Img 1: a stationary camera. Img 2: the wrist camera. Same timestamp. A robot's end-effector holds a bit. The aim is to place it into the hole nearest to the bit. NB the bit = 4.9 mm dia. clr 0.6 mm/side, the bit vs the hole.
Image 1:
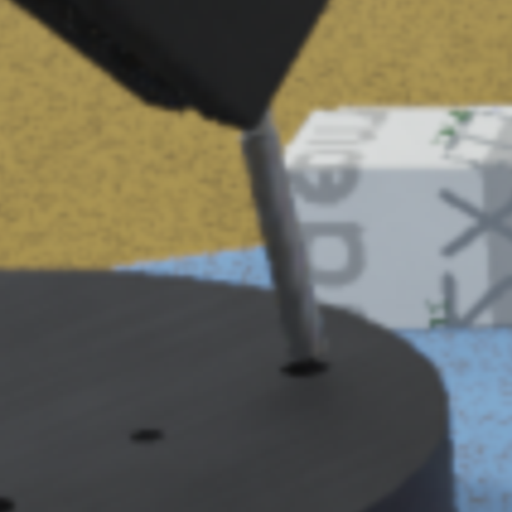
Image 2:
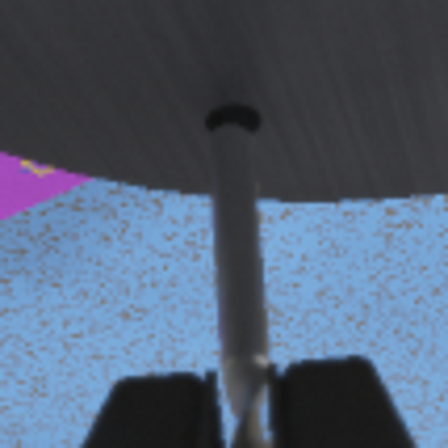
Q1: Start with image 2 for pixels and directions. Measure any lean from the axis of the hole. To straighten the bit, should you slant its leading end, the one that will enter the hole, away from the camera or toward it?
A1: toward
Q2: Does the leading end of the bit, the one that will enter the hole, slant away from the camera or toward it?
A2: away
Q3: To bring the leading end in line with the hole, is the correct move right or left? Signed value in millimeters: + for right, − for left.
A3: 0.5
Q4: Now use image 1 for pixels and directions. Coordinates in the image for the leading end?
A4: (308, 354)
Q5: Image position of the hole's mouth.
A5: (305, 368)
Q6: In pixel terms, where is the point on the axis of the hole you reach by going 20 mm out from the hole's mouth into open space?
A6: (293, 212)
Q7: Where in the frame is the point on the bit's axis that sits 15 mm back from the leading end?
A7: (283, 243)
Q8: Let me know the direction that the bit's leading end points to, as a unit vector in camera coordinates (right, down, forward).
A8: [0.22, 0.94, 0.25]
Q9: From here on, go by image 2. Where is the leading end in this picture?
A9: (229, 138)
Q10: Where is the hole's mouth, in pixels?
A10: (233, 121)
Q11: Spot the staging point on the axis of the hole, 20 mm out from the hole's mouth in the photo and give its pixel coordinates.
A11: (246, 286)
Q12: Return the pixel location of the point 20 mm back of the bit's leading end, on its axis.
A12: (240, 286)
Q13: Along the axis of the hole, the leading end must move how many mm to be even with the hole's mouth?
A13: 1.8 mm
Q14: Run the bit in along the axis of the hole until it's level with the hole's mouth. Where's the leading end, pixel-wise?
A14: (228, 123)
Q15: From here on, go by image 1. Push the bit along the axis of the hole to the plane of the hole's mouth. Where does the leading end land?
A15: (309, 368)
